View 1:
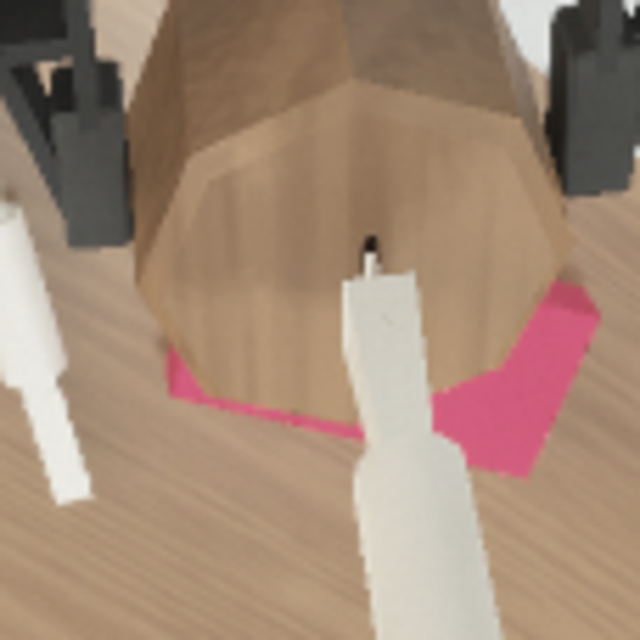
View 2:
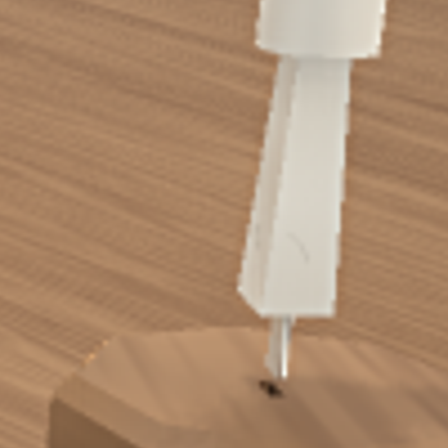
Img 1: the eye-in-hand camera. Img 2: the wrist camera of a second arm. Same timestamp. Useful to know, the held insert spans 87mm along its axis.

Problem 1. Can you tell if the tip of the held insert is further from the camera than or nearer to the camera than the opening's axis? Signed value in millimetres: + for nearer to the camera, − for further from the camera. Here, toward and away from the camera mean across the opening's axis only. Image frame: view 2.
0

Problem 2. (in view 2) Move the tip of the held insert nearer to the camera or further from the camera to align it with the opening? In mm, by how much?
0 mm

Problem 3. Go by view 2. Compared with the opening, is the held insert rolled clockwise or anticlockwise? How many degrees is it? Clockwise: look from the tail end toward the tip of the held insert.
Unclear from this view: probably between 5.0° clockwise and 30.0° anticlockwise. I'd look again from closer, or from another side.

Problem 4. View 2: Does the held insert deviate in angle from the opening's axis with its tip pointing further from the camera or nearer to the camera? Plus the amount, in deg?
Nearer, 0.1°

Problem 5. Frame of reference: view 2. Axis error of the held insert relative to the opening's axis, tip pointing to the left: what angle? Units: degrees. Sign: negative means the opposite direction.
-0.4
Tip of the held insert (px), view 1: [370, 268]
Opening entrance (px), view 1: [371, 256]
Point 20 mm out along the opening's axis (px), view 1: [394, 391]
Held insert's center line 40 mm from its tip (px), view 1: [423, 559]
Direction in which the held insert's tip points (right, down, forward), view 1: [0.01, -0.78, 0.63]
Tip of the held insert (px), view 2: [275, 372]
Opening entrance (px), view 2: [270, 389]
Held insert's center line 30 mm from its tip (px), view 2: [315, 52]
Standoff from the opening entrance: 2 mm
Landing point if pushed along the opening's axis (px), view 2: [273, 389]
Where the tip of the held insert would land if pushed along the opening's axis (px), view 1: [368, 256]

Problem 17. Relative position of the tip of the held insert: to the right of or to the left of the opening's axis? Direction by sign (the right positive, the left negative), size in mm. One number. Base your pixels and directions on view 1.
0
